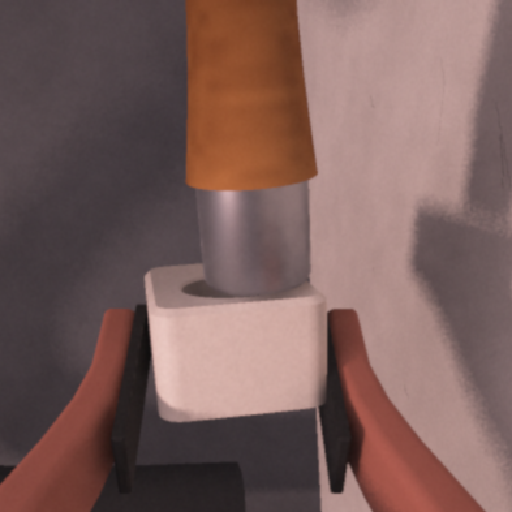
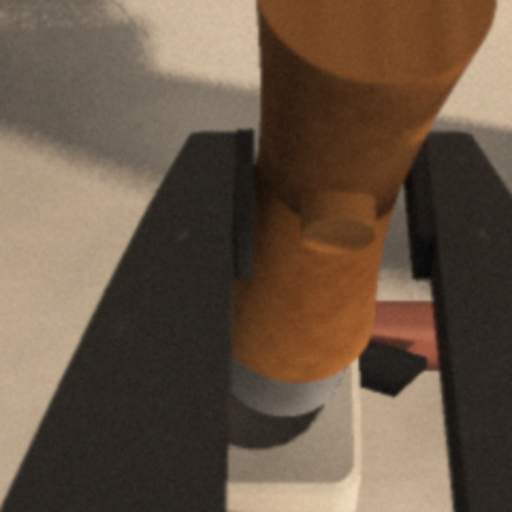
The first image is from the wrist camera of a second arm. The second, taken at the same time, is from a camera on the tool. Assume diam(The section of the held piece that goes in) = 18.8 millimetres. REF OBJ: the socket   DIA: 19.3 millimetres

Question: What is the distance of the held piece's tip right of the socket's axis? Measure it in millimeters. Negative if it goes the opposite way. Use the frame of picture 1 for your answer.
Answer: +4.1
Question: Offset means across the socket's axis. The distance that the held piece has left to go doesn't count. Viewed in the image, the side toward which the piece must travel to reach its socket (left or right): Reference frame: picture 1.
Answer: Left
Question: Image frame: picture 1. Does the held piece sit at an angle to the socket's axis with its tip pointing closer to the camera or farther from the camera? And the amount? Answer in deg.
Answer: Farther, 6.0 degrees
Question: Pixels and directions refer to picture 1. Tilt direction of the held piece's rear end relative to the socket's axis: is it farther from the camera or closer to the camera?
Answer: Closer
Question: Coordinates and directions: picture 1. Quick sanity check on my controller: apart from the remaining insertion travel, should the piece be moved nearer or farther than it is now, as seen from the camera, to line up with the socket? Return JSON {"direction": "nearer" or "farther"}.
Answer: {"direction": "farther"}
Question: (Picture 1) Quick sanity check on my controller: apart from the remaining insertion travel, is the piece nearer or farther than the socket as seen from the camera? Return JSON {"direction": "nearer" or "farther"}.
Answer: {"direction": "nearer"}
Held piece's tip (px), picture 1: [257, 277]
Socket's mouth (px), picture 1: [234, 284]
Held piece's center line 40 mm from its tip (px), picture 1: [242, 26]
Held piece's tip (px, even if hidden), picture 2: [281, 356]
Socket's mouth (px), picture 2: [257, 384]
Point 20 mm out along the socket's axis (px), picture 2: [255, 322]
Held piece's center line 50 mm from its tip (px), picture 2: [325, 185]
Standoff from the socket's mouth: 1.6 mm
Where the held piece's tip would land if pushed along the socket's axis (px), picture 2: [281, 361]
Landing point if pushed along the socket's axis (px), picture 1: [257, 286]
